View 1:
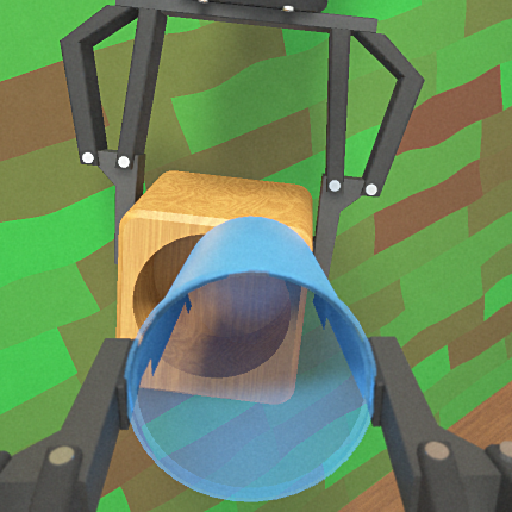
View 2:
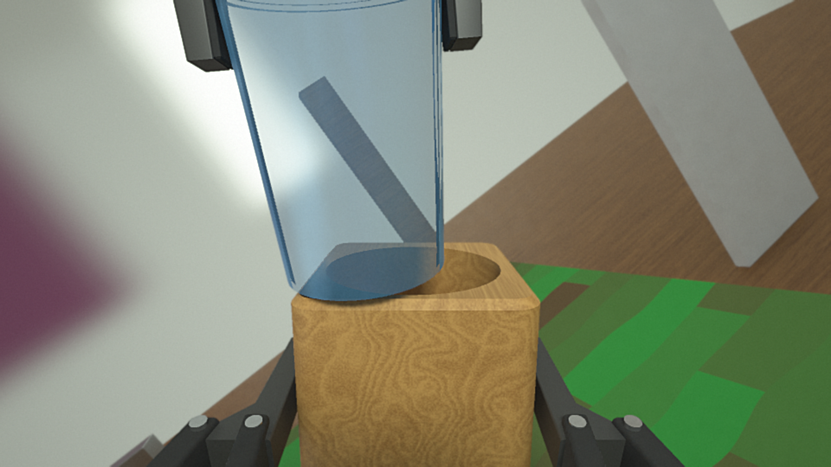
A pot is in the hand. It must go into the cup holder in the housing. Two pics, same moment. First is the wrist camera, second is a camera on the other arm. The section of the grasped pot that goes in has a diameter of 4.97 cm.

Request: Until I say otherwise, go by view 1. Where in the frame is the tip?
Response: [251, 281]

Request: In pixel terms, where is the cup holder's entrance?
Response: [211, 308]

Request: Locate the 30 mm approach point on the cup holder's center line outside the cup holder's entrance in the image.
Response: [197, 350]

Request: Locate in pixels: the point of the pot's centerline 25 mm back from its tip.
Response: [251, 306]

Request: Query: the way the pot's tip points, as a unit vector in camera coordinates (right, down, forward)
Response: [-0.03, -0.18, 0.98]

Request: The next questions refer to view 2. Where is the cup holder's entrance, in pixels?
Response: [413, 266]

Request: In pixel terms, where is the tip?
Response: [366, 264]

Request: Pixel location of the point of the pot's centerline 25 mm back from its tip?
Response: [356, 188]

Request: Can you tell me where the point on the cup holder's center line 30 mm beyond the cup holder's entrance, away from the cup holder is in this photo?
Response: [413, 181]

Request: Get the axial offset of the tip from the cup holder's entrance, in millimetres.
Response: 4.8

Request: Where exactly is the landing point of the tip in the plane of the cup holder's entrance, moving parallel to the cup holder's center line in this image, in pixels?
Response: [367, 279]

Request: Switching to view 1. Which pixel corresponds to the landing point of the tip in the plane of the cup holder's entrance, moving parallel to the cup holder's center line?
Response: [253, 276]

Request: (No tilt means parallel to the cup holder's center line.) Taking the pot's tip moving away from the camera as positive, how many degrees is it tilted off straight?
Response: 7.6°

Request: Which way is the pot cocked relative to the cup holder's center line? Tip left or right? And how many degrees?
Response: 3.6 degrees left

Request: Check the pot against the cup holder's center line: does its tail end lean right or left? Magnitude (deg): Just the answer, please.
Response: 3.6 degrees right

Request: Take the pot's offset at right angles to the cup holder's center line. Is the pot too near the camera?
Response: Yes

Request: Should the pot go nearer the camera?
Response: No

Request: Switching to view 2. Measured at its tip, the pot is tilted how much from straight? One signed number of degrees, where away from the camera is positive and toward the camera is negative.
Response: +6.6°
